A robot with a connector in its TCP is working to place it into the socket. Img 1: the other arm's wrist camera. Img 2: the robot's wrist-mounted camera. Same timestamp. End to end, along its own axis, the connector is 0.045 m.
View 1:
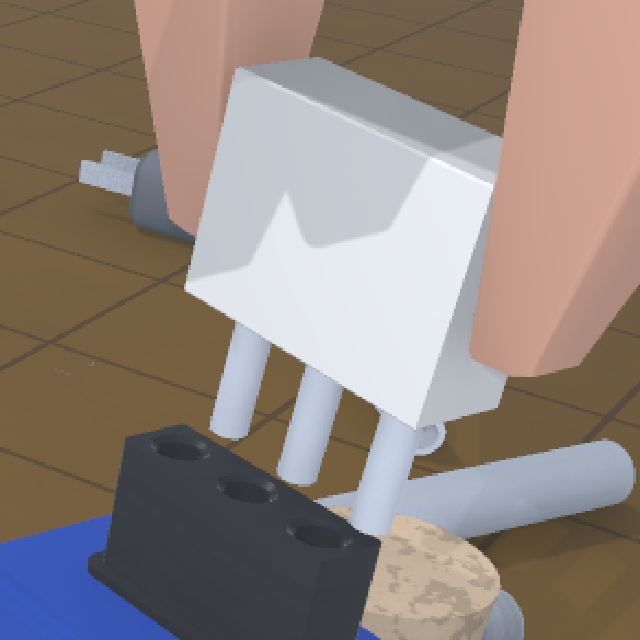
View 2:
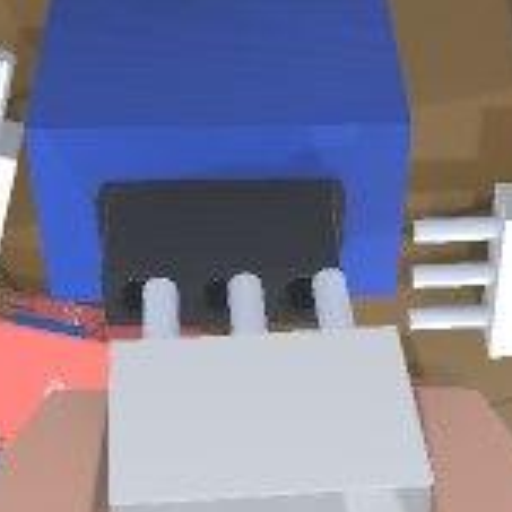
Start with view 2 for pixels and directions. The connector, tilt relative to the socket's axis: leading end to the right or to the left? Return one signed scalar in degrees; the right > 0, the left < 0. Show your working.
Leading end at [244, 286]
30 mm back along its center line: [262, 439]
If it were straight, that would be at [248, 439]
The difference has a component of 14.1 px to the right
At about 7.99 px/mm, that's 14.1 / 7.99 = 1.8 mm
Its tail end leans asin(1.8 / 30) = 3° that way, so its leading end points to the left
Answer: -3

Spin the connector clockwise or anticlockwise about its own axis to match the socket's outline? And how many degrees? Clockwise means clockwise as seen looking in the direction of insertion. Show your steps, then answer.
Across its leading end, its midline runs from [144, 291] to [343, 281]
Matched to the socket, that would run from [144, 291] to [343, 281]
So it's rolled about 0°
Answer: 0°

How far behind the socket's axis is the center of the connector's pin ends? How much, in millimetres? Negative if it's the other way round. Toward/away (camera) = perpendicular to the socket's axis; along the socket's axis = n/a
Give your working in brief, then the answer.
View 2: leading end at [244, 286], socket at [221, 297]
View 1: leading end at [296, 475], socket at [247, 488]
Let g be the gap along the axis, d the offset away from view 2's camera, and s the offset to the right in view 2
s ≈ 3.3 mm
In view 2 it looks -1.6 mm out along the axis: 0.64 g + 0.77 d - 0.01 s = -1.6
In view 1 it looks 2.6 mm out along the axis: 0.9 g - 0.33 d - 0.29 s = 2.6
Solving: g = 2.5 mm, d = -4.1 mm
Answer: -4.1
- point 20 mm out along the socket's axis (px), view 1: [281, 335]
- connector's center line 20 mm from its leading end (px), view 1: [339, 325]
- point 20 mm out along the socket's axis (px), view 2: [221, 393]
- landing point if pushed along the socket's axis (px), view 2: [244, 275]
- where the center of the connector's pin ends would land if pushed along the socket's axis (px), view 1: [292, 493]
